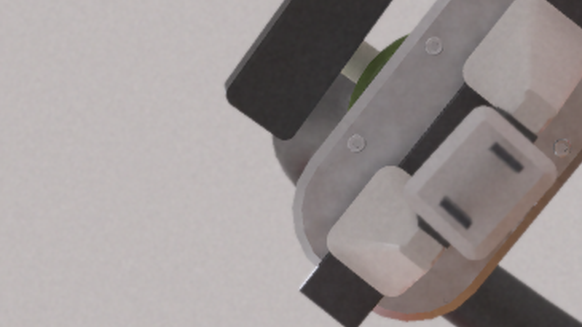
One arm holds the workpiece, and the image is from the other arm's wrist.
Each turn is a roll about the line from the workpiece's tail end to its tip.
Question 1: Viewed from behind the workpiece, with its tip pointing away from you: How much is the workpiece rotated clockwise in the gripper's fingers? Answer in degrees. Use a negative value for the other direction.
-3
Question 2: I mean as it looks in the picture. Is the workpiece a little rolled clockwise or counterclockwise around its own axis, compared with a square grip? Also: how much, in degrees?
Clockwise, 3°
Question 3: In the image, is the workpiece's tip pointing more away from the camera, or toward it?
Toward
